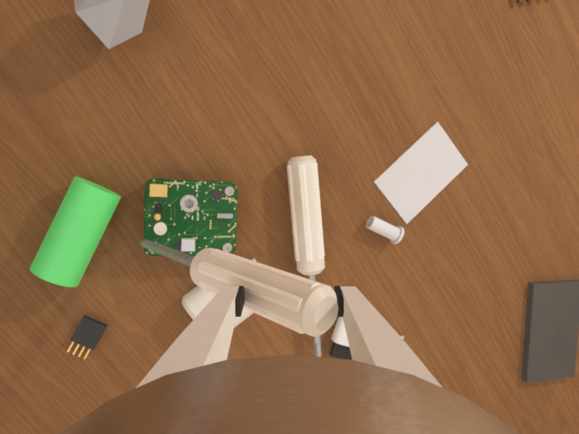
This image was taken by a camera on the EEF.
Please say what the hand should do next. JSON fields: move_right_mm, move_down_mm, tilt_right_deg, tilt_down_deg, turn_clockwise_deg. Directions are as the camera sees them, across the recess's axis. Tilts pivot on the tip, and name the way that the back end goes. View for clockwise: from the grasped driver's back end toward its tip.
{"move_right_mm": 25.2, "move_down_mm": -21.2, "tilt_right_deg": -28, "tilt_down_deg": -4, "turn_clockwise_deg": 3}

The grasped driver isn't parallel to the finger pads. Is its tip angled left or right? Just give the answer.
Left
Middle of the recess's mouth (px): (189, 203)
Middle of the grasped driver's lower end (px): (144, 243)
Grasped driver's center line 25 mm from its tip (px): (167, 252)
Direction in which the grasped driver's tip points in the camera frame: [-0.69, -0.14, 0.71]

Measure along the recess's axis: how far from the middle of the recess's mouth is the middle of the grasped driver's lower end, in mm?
Can't tell exactly from nearly end-on: roughly 0 to 10 mm. A look from the side would settle it.
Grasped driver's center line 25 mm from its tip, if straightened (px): (143, 250)
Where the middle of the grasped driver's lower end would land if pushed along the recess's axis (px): (144, 241)
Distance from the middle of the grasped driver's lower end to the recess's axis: 33 mm
